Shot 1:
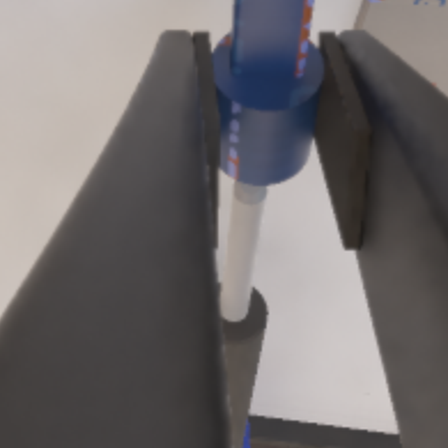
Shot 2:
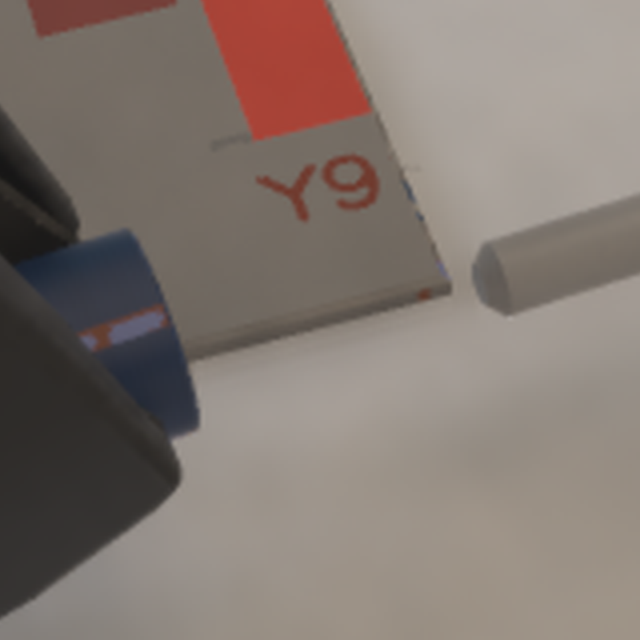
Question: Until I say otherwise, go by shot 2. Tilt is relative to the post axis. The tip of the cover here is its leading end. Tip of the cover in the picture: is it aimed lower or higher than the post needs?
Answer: higher

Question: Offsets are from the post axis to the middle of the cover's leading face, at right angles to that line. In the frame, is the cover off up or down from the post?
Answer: up

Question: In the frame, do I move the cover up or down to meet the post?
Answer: down

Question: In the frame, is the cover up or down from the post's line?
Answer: It's up from the line in the frame.

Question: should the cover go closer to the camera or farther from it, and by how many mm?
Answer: farther from the camera, 5 mm

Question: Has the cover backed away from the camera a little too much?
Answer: No
